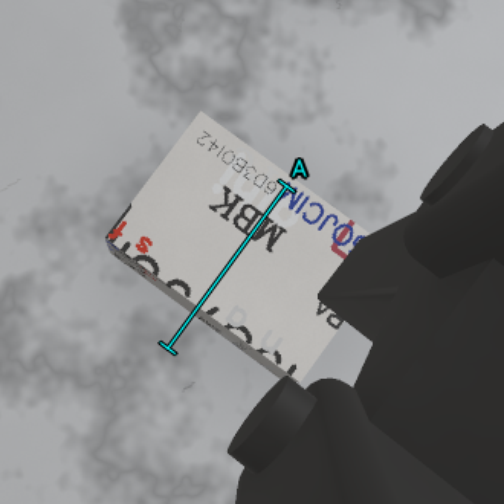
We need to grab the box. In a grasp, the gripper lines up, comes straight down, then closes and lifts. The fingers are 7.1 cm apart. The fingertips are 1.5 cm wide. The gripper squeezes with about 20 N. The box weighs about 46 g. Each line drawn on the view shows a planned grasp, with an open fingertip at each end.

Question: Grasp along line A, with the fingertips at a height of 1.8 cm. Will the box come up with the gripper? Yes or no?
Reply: Yes
